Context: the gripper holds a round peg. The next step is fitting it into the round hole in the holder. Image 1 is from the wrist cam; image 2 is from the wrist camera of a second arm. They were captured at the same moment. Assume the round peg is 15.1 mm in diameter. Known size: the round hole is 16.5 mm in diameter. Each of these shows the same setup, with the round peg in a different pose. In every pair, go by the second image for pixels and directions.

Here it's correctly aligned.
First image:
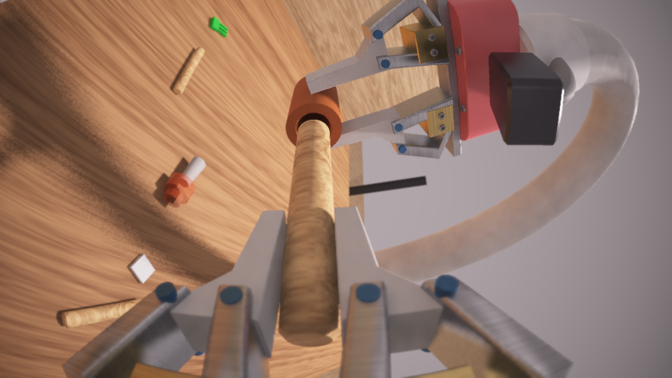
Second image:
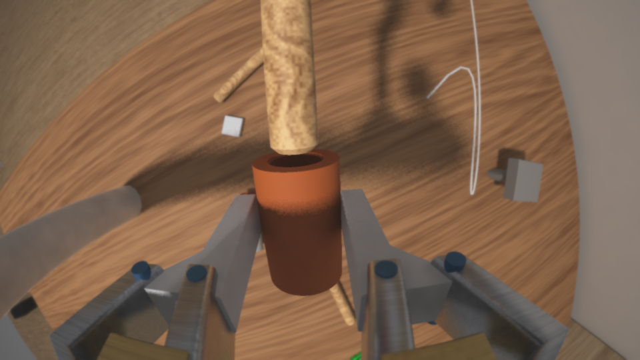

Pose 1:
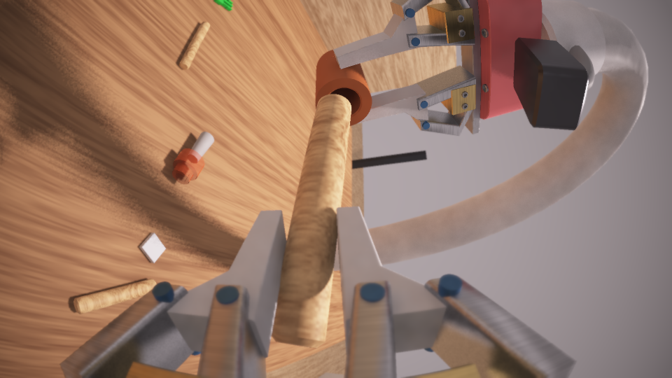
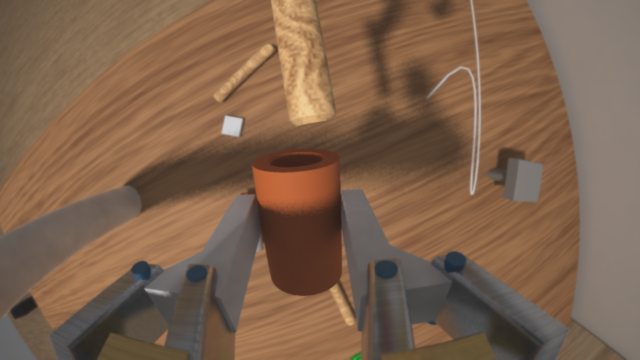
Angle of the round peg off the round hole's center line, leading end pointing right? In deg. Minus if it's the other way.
6
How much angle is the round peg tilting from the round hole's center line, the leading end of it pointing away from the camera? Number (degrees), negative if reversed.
-11
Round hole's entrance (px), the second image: [295, 158]

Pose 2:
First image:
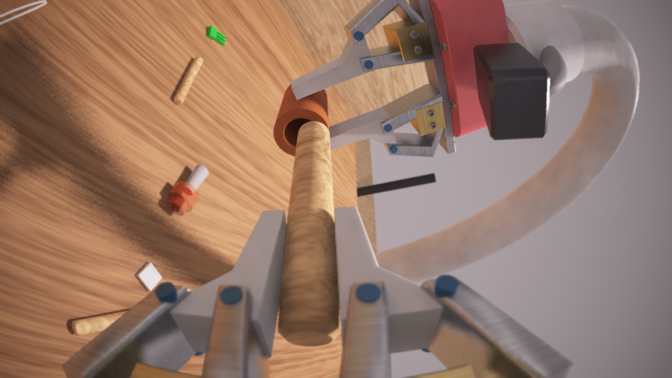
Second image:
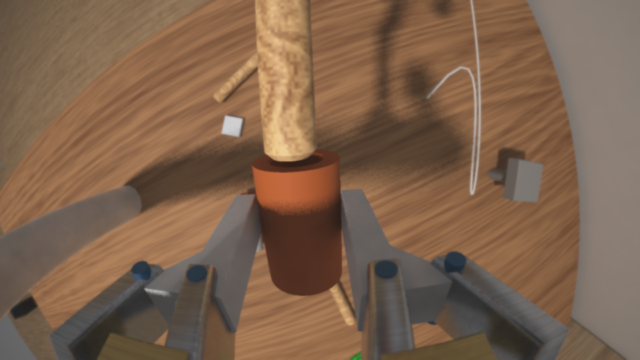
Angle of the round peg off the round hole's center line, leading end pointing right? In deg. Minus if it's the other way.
-1
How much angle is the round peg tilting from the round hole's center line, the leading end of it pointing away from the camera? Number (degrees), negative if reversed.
0
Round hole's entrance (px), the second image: [295, 158]

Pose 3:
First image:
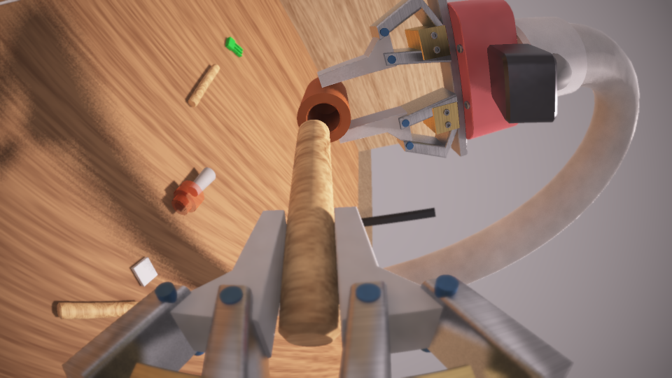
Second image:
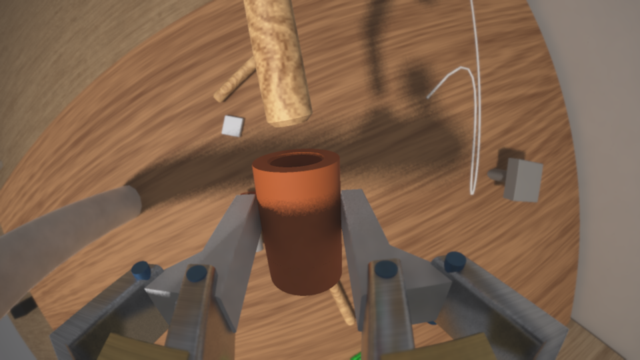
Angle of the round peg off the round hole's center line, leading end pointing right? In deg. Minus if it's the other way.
7
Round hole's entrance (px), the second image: [295, 158]

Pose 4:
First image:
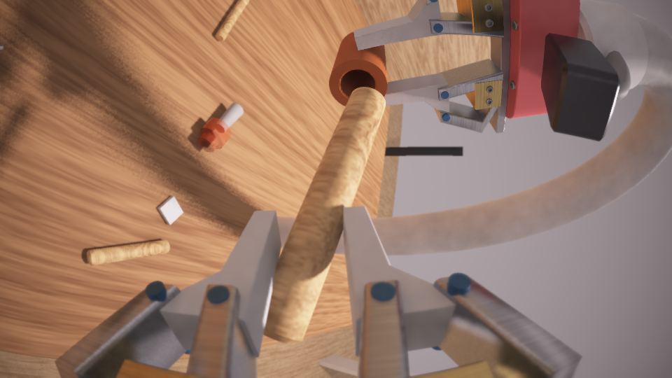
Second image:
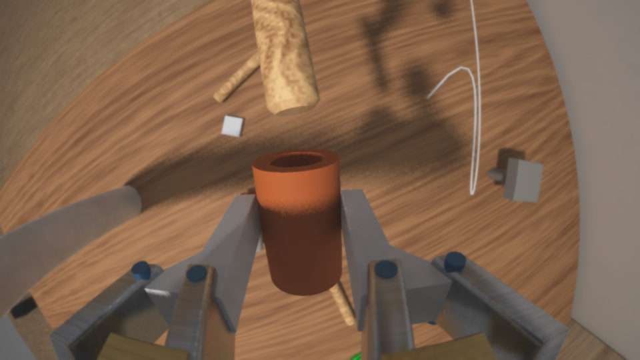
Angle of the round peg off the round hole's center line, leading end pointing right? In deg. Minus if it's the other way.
6
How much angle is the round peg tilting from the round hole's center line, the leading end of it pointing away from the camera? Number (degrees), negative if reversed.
-16
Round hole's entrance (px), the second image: [295, 158]
